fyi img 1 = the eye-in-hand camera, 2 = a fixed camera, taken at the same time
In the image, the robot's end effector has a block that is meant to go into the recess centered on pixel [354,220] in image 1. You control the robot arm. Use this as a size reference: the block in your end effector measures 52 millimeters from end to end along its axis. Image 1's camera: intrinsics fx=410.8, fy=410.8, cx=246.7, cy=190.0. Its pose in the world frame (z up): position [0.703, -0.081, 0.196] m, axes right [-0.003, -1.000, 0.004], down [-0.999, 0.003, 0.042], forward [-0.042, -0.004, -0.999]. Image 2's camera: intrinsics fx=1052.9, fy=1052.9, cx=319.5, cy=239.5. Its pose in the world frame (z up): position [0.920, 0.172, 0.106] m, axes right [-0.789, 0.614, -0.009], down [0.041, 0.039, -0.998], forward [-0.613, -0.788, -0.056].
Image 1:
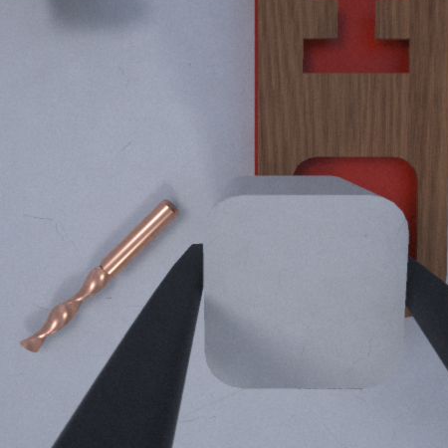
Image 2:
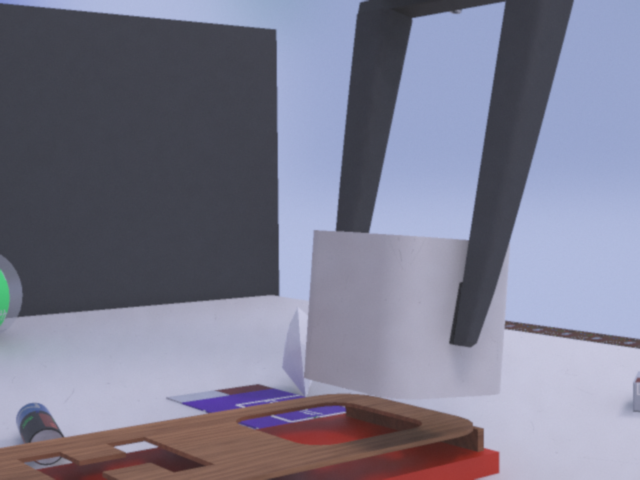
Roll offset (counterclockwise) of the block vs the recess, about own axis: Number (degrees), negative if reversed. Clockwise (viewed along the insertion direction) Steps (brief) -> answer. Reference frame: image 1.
Across its leading end, its midline runs from (217, 244) to (355, 244)
Matched to the recess, that would run from (217, 244) to (355, 244)
So it's rolled about 0°
So: 0
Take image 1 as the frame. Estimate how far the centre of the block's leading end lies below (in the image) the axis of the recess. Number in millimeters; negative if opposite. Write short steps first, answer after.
Leading end at (286, 244), recess at (354, 220)
Gap along the axis ≈ 17.6 mm
Pushed straight in, it lands at (282, 237)
Its miss has a component of 17.3 px toward the bottom of the picture
Scale that way ≈ 2.28 px/mm
Offset = 17.3 / 2.28 = 7.6 mm
So: 7.6
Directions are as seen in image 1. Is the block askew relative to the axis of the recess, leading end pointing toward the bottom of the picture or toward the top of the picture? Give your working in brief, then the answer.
Leading end at (286, 244)
50 mm back along its center line: (304, 292)
If it were straight, that would be at (304, 276)
The difference has a component of 16.7 px toward the bottom of the picture
At about 3.62 px/mm, that's 16.7 / 3.62 = 4.6 mm
Its tail end leans asin(4.6 / 50) = 5° that way, so its leading end points toward the top of the picture
So: Up
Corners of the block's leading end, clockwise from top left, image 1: (216, 175), (358, 175), (353, 310), (218, 310)
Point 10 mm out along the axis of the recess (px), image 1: (361, 222)
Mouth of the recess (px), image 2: (328, 421)
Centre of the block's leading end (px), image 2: (401, 384)
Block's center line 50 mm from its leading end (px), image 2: (410, 241)
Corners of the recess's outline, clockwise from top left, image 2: (224, 419), (339, 399), (434, 424), (314, 448)
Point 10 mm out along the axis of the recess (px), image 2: (328, 394)
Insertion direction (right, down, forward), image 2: [0.01, 1.00, 0.06]
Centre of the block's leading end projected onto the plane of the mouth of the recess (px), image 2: (401, 434)
